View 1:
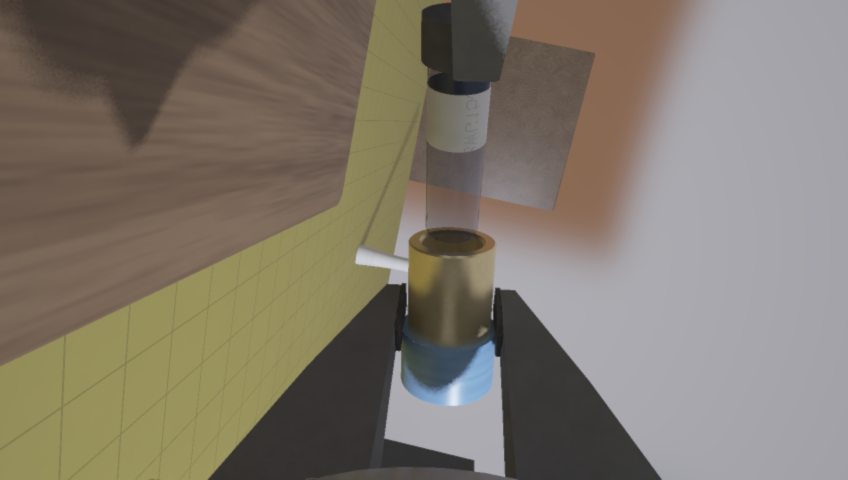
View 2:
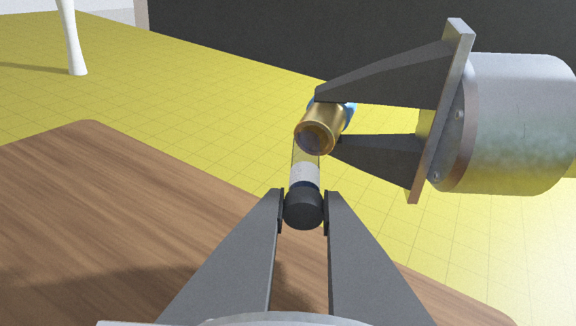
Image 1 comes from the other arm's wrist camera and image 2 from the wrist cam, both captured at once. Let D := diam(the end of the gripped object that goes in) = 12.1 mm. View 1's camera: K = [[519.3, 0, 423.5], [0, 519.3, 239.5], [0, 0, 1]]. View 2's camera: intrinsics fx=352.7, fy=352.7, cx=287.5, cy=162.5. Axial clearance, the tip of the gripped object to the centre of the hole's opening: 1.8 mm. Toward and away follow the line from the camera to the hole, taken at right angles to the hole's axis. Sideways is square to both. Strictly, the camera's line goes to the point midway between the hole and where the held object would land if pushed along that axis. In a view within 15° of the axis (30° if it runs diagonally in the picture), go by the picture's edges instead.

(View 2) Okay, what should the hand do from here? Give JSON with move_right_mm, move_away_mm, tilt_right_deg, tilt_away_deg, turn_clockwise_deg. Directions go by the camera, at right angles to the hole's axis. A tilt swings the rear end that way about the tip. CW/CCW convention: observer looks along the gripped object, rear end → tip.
{"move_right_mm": 2.5, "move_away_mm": -1.4, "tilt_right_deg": -17, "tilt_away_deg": 8, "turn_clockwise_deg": 0}
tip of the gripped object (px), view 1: [451, 228]
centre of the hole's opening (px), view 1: [452, 240]
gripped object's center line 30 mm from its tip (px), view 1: [457, 105]
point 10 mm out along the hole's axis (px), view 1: [454, 197]
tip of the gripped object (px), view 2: [306, 140]
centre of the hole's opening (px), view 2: [313, 138]
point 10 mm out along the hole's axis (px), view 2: [306, 151]
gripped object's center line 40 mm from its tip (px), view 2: [303, 202]
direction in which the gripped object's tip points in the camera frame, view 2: [0.06, -0.63, 0.78]
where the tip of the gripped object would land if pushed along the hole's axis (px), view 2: [307, 138]
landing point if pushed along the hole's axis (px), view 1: [451, 236]
